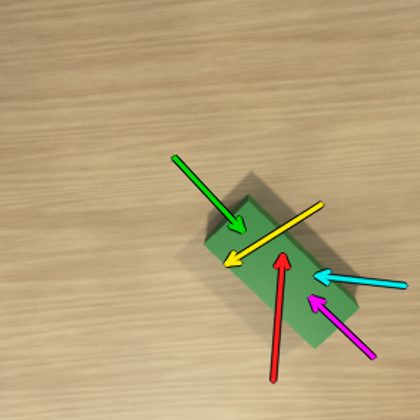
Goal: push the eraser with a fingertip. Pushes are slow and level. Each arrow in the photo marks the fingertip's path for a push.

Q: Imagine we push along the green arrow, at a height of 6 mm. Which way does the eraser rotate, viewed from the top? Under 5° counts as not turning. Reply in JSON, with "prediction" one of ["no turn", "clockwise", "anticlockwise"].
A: {"prediction": "no turn"}
